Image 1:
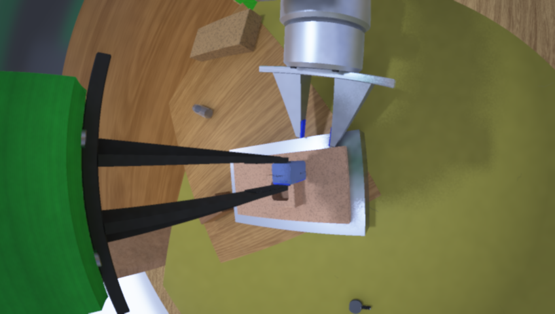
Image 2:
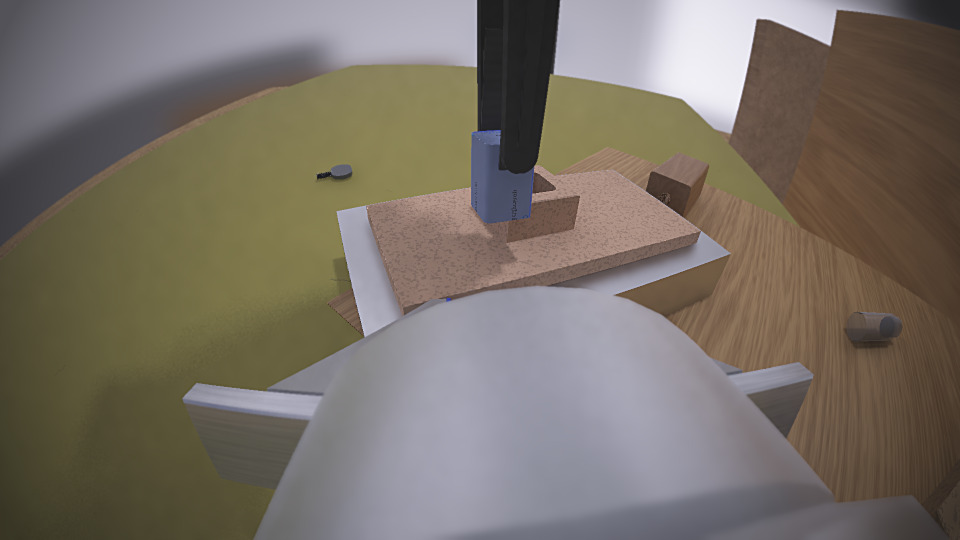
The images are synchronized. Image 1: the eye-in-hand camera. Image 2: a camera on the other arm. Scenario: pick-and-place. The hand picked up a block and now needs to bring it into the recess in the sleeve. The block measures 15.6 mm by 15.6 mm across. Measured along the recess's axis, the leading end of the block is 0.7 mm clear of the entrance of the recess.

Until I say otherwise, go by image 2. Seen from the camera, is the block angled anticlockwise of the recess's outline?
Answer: No

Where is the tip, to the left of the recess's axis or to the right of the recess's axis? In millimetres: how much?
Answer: 8.4 mm left

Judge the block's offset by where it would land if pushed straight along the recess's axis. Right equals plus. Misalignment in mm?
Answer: -8.4 mm

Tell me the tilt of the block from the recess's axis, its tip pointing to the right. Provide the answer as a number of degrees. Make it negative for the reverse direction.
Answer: 2

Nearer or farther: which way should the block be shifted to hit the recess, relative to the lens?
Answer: Farther

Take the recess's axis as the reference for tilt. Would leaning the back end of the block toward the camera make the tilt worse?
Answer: No

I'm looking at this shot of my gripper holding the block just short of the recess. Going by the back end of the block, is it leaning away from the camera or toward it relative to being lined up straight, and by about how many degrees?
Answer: Away from the camera, 3°

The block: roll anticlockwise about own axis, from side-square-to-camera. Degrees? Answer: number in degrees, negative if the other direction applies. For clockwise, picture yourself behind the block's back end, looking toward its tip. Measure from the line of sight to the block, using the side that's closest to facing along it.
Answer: 22
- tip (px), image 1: (297, 170)
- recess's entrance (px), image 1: (279, 190)
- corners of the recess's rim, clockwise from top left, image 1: (270, 181), (287, 180), (288, 201), (272, 200)
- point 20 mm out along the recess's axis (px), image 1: (265, 194)
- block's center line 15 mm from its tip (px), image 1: (287, 172)
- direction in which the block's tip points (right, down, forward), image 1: [0.56, -0.06, 0.83]
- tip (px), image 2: (500, 210)
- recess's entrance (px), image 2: (527, 182)
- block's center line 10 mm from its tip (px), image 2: (501, 181)
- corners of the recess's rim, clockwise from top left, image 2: (495, 176), (535, 171), (559, 189), (517, 196)
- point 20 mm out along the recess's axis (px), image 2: (532, 132)
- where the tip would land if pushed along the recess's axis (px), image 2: (500, 212)
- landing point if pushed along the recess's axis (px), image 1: (297, 170)
